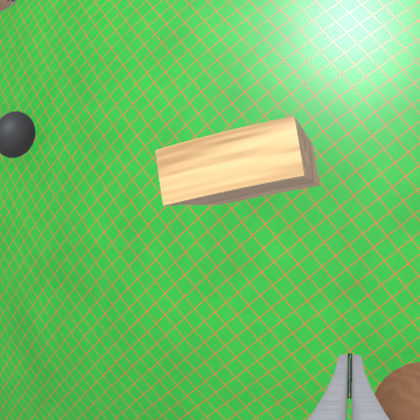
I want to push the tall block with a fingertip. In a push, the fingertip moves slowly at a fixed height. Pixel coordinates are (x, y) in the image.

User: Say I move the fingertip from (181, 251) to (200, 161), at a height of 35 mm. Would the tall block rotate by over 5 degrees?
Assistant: Yes
